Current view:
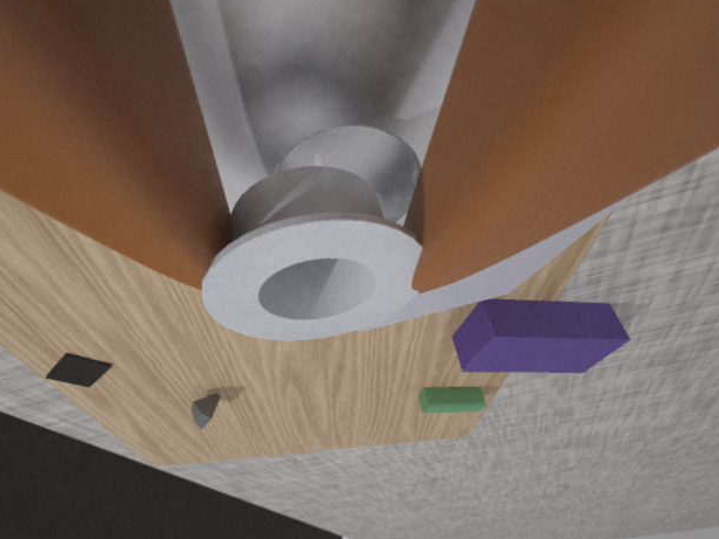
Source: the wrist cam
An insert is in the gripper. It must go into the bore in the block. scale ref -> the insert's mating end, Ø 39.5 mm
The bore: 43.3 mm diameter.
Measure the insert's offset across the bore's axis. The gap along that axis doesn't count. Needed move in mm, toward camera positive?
-7.9 mm
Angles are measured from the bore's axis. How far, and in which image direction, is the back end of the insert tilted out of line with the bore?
3° to the right
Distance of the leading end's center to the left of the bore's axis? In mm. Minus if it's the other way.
12.4
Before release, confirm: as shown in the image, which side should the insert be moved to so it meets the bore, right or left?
Right
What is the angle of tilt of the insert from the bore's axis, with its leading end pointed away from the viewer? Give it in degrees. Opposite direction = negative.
-5
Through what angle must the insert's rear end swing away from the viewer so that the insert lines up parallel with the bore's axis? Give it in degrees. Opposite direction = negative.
-5
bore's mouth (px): [346, 190]
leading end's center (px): [306, 221]
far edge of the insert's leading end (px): [313, 261]
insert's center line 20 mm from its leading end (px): [316, 285]
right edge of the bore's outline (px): [417, 181]
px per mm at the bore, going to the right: 3.3
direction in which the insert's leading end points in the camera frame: [-0.14, -0.82, 0.55]
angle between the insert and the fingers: 81 degrees
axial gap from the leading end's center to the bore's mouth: 18.3 mm
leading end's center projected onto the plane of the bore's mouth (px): [302, 175]
